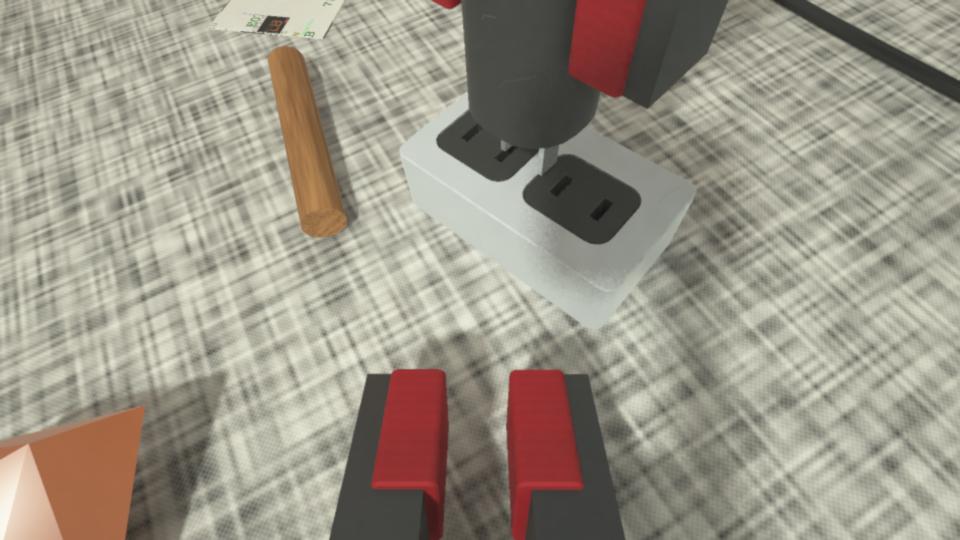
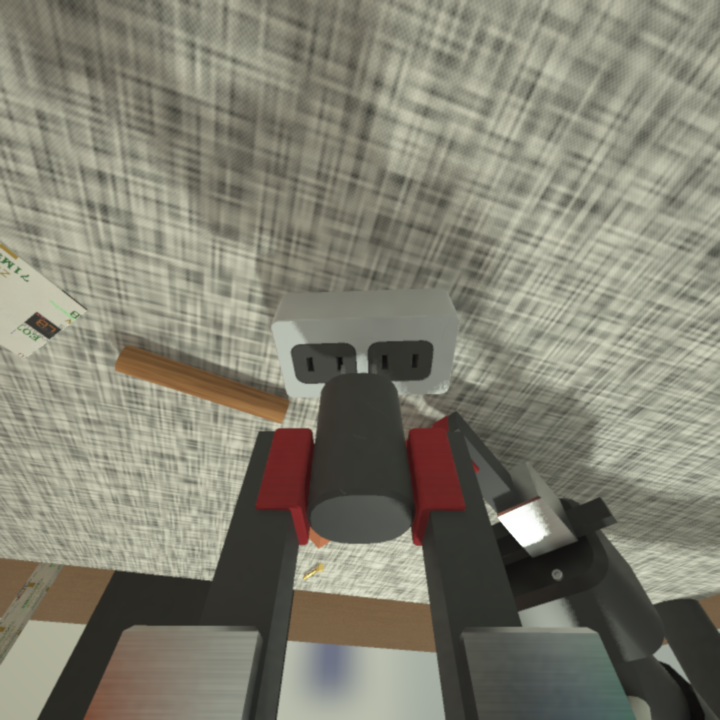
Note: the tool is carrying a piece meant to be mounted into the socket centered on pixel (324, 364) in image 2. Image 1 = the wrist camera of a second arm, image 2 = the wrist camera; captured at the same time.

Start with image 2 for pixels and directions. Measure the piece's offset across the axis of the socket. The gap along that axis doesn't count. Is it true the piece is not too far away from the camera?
Yes

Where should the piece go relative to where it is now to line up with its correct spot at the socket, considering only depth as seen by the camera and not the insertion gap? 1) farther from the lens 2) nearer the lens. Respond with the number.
1

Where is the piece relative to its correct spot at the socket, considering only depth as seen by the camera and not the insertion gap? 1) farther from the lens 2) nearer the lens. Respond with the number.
2

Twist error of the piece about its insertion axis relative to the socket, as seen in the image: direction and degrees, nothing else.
clockwise 2°

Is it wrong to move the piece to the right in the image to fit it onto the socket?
Yes
